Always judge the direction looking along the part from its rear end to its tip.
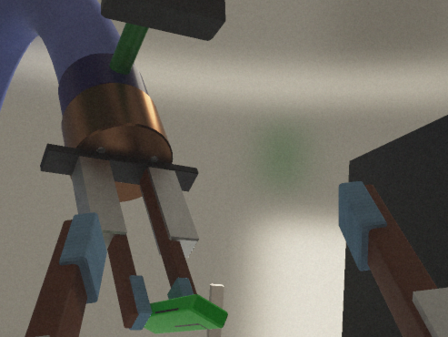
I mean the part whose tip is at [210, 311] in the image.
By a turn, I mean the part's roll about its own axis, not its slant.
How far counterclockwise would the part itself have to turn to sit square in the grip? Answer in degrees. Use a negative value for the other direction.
-26
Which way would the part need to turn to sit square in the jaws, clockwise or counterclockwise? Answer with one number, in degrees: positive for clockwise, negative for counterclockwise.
26
